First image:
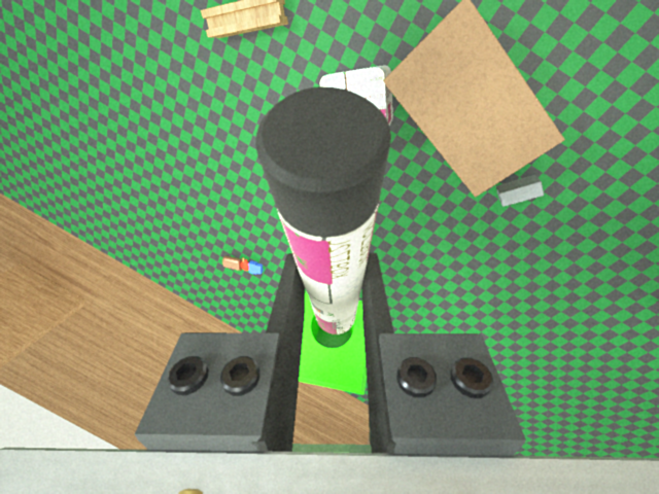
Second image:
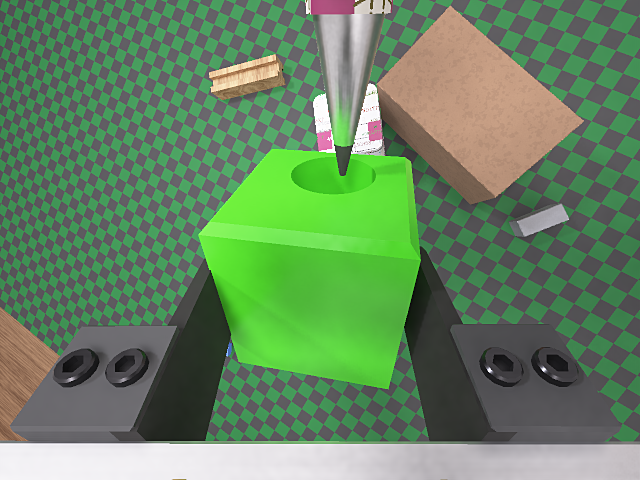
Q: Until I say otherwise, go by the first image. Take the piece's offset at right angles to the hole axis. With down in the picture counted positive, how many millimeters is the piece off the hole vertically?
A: 1.0 mm
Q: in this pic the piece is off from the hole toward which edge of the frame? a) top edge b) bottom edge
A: b
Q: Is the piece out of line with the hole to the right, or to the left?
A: right
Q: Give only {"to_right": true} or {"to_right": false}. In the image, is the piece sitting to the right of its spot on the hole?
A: {"to_right": true}
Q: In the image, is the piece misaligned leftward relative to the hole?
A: No
